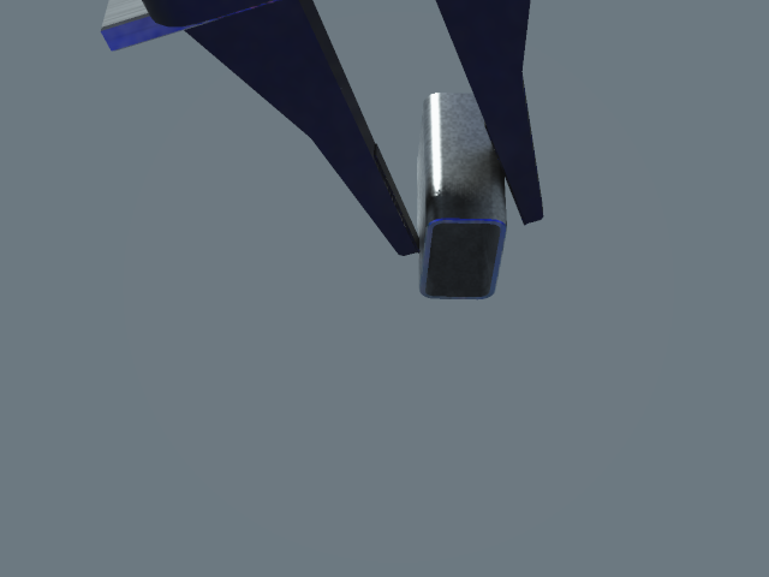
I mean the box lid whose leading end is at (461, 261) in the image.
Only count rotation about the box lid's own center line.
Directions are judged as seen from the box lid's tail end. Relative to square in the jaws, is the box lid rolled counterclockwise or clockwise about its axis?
counterclockwise

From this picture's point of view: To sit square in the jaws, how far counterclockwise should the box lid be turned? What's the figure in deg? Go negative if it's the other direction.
22

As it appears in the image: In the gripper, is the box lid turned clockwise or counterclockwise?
clockwise
